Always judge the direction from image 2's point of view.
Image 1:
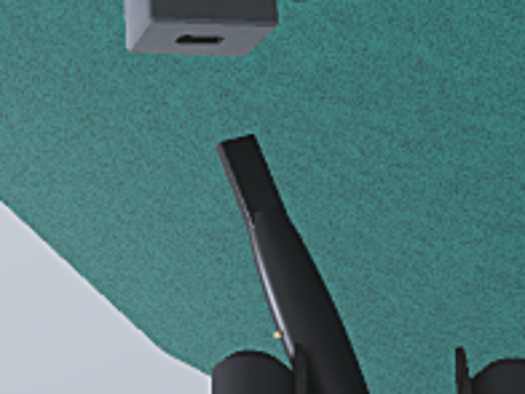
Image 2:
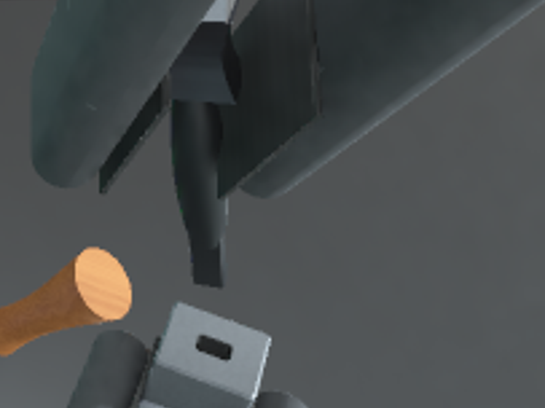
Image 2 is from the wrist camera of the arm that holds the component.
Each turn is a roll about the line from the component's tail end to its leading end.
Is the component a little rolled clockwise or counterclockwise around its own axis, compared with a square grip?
clockwise
